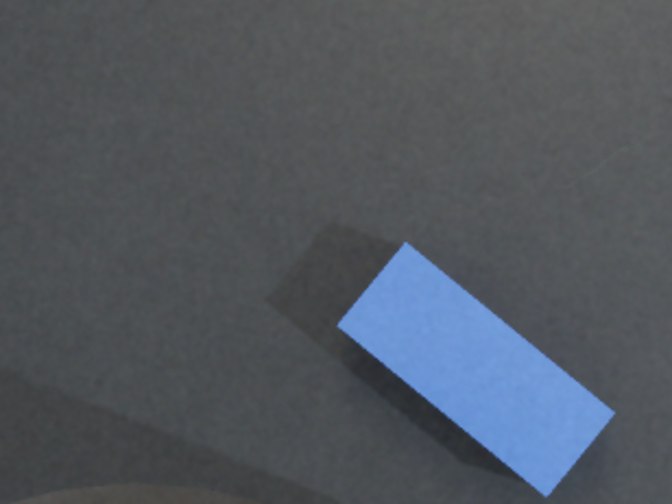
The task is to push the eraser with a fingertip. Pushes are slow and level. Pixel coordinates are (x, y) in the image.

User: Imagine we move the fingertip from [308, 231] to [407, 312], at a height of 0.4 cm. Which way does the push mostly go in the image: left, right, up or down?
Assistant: right

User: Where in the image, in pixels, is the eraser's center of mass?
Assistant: [477, 369]

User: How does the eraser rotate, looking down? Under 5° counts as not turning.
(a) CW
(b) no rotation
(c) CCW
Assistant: b
